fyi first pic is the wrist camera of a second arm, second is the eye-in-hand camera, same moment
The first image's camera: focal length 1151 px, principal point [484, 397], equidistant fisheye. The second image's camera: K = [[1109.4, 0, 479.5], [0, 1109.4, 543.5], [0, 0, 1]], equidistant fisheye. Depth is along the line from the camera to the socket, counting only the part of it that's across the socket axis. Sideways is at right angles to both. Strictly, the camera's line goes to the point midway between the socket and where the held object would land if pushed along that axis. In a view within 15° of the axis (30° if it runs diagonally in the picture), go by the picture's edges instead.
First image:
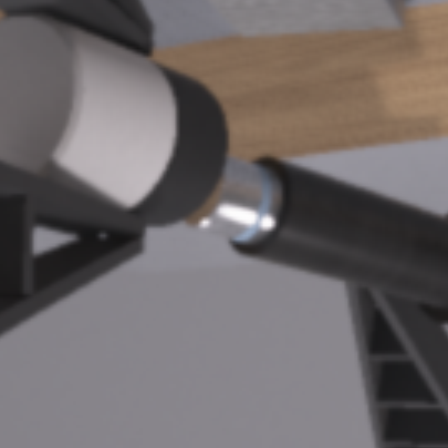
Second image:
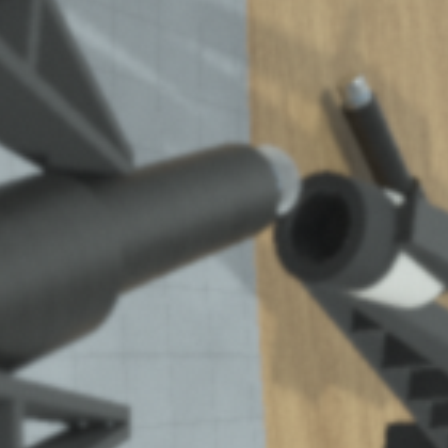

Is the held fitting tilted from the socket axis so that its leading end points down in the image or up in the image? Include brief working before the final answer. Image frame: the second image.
Leading end at [268, 180]
30 mm back along its center line: [128, 229]
If it were straight, that would be at [85, 120]
The difference has a component of 91.2 px down in the image
At about 10.07 px/mm, that's 91.2 / 10.07 = 9.1 mm
Its tail end leans asin(9.1 / 30) = 18° that way, so its leading end points up in the image
So: Up
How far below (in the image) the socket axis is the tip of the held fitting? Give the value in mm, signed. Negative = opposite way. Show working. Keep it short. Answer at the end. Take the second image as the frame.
Leading end at [268, 180], socket at [318, 226]
Gap along the axis ≈ 12.8 mm
Pushed straight in, it lands at [330, 201]
Its miss has a component of 26.9 px up in the image
Scale that way ≈ 7.63 px/mm
Offset = 26.9 / 7.63 = 3.5 mm
So: -3.5
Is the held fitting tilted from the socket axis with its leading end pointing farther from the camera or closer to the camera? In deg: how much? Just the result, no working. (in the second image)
Farther, 17°
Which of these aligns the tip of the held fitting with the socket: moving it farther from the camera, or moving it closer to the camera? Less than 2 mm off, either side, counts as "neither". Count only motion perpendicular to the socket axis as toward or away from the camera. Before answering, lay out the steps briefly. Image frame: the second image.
The second image: leading end at [268, 180], socket at [318, 226]
The first image: leading end at [200, 189], socket at [161, 149]
Let g be the gap along the axis, d the offset away from the second image's camera, and s the offset downward in the second image
s ≈ -3.5 mm
In the second image it looks 7.5 mm out along the axis: 0.62 g + 0.79 d + 0.02 s = 7.5
In the first image it looks 5.3 mm out along the axis: 0.56 g - 0.57 d + 0.6 s = 5.3
Solving: g = 12.8 mm, d = -0.4 mm
So: neither
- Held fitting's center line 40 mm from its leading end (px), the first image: [443, 262]
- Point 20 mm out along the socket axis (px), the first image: [255, 179]
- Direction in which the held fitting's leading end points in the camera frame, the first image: [-0.63, -0.12, -0.77]
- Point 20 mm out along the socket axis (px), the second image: [217, 195]
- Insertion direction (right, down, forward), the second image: [0.47, -0.05, 0.88]
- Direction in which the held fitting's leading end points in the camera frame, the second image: [0.30, -0.44, 0.85]
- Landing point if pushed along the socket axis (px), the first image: [135, 171]
